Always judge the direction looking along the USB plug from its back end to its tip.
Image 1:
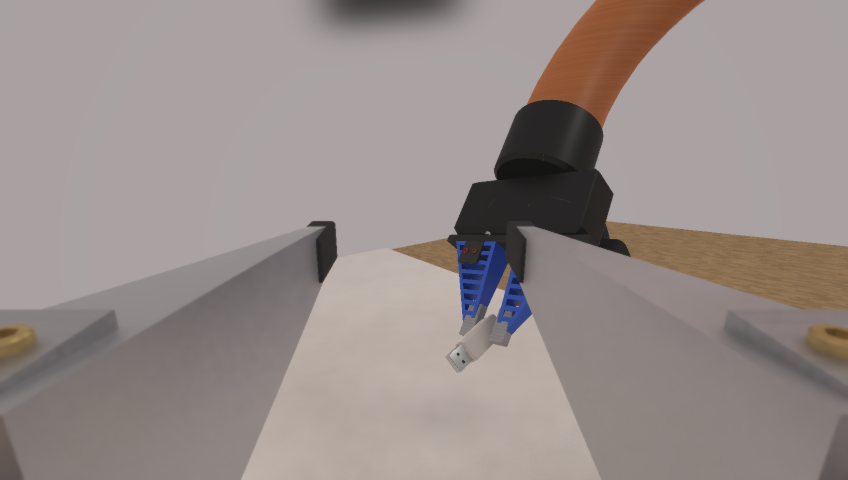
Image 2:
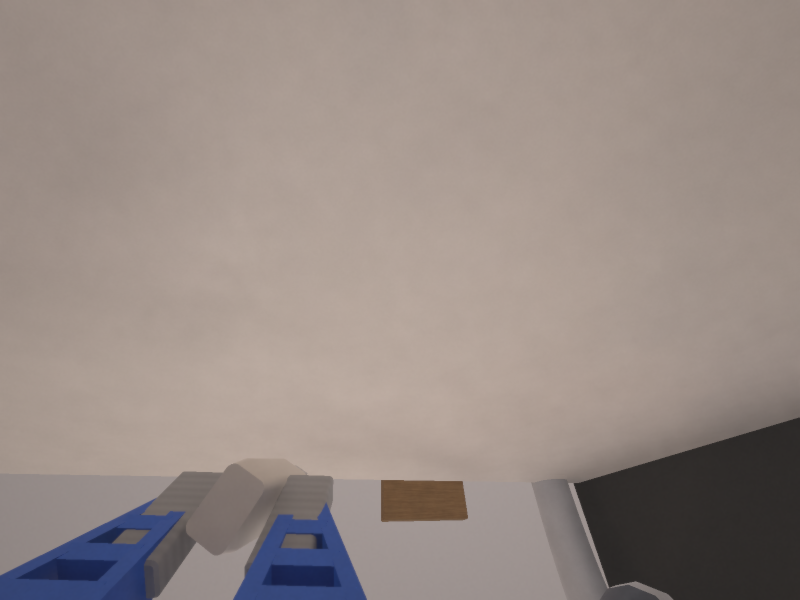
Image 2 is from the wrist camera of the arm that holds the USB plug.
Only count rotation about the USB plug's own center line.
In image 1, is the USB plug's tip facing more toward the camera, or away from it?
Toward
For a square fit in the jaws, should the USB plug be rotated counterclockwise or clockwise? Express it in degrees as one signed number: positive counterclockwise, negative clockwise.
28
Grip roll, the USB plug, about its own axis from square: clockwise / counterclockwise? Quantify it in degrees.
28° clockwise
